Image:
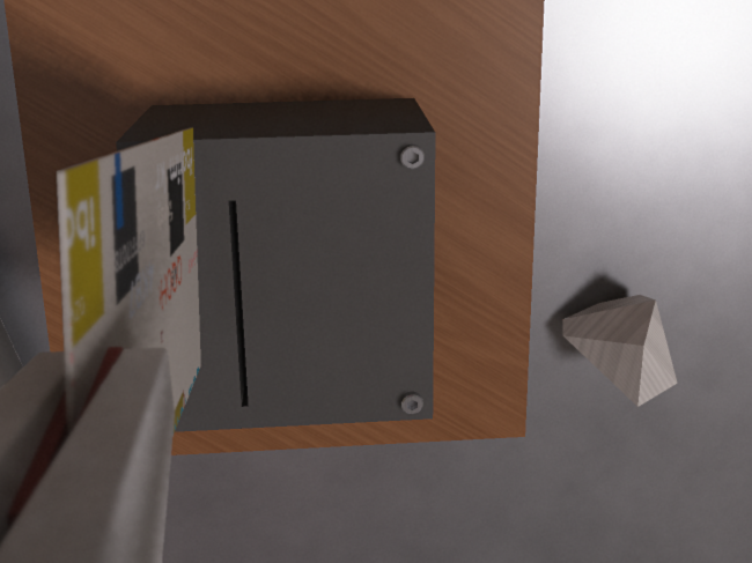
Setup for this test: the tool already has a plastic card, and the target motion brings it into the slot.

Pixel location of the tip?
(195, 247)
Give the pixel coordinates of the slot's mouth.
(238, 307)
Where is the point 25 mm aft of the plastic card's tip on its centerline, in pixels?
(174, 275)
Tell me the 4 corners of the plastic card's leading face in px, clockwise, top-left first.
(189, 134), (193, 134), (200, 359), (196, 359)
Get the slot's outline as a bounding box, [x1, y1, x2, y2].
[228, 202, 248, 404]
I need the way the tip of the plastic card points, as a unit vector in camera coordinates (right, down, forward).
[-0.06, -0.04, 1.00]
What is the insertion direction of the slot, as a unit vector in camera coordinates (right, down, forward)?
[-0.06, -0.24, 0.97]
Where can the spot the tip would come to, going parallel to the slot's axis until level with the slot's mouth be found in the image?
(200, 234)
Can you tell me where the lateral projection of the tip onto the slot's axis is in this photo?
(235, 323)
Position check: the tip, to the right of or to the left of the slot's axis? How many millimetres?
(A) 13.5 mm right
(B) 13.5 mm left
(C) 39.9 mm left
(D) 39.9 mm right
B
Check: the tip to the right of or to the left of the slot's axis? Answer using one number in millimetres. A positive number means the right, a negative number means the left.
-13.5
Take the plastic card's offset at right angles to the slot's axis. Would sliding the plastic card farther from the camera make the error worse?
No
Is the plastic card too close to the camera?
Yes.
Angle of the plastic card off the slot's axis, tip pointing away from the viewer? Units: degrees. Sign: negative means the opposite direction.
11
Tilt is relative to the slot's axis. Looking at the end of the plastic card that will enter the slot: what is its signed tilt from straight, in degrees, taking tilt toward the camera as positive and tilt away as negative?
-11°
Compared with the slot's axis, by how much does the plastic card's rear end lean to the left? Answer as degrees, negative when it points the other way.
3
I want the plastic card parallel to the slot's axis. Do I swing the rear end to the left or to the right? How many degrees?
3° right
